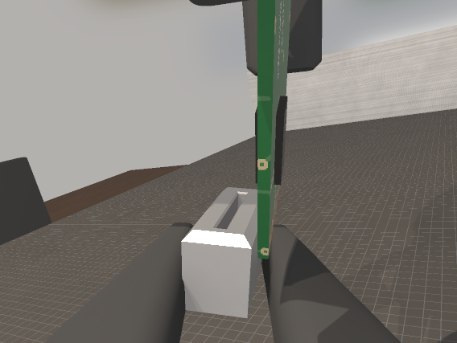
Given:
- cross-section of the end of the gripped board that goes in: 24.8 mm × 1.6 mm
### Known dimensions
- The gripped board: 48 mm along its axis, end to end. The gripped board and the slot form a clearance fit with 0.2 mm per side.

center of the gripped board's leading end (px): [271, 208]
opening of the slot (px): [233, 207]
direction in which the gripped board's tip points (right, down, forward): [0.04, 0.73, 0.68]
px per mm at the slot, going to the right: 4.7
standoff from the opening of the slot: 4.5 mm
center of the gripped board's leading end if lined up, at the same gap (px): [233, 187]
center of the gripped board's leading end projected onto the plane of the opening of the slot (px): [269, 232]
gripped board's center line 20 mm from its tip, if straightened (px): [281, 84]

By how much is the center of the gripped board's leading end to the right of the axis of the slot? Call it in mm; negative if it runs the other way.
+7.4

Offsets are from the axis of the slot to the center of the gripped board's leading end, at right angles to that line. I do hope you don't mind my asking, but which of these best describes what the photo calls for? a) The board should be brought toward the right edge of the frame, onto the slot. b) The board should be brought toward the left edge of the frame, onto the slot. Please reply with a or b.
b

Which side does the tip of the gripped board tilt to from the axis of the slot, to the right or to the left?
right

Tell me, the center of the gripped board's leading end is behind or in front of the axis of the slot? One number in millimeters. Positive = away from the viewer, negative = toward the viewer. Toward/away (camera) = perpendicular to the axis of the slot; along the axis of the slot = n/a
-13.6

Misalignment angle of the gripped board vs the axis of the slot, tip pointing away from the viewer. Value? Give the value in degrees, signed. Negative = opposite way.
+20
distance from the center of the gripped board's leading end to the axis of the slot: 15.5 mm
